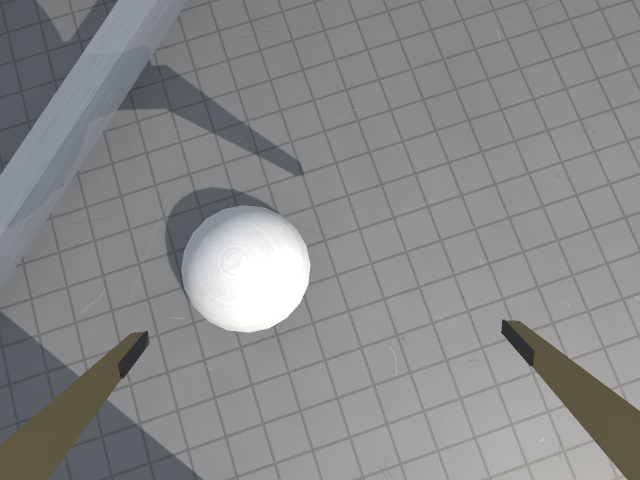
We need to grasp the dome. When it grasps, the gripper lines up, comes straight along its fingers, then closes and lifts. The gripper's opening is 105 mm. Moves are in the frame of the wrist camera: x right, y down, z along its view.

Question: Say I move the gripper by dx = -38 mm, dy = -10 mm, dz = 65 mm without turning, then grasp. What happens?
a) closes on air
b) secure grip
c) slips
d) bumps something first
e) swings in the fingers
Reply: c
